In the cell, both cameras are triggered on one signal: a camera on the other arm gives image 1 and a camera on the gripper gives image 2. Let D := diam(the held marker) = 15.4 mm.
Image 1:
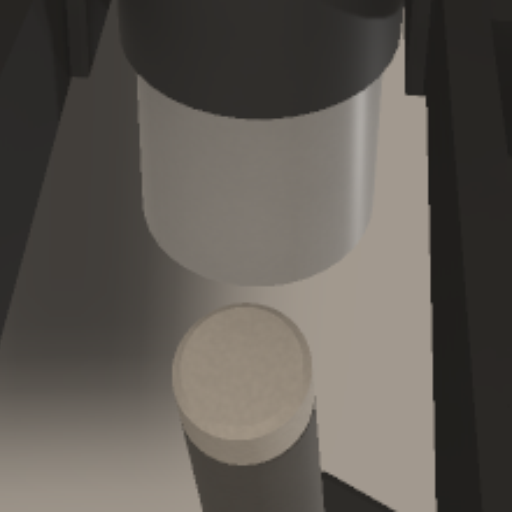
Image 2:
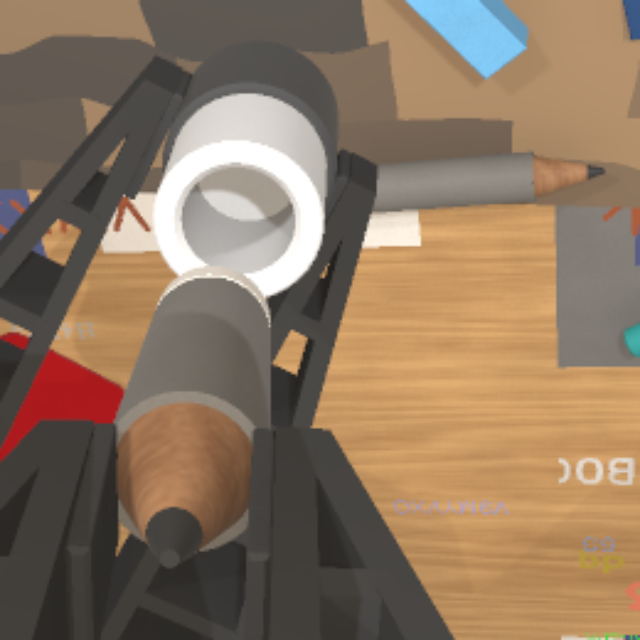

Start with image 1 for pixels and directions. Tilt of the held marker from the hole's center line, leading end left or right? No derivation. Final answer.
left

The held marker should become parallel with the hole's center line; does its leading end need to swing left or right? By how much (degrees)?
right, 4°

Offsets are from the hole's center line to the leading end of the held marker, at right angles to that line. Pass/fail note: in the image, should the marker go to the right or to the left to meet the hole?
To the right

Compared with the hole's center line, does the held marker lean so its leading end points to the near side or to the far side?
near side

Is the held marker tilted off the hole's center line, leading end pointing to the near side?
yes

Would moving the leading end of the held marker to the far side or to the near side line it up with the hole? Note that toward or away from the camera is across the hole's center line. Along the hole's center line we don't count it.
far side

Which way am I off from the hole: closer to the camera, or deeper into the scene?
Closer to the camera.
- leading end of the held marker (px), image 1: (241, 365)
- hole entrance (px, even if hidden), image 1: (258, 196)
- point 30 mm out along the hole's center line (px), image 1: (256, 378)
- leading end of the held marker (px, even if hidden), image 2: (213, 321)
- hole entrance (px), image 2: (237, 224)
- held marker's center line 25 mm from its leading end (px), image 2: (204, 366)
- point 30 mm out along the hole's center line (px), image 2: (220, 312)
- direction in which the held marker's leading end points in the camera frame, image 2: [0.02, -0.23, 0.97]
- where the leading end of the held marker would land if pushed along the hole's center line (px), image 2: (224, 266)
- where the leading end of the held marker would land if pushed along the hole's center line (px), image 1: (241, 246)

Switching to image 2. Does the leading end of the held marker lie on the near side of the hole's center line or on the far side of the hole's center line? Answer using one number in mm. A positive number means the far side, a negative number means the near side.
7

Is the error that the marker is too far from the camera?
Yes
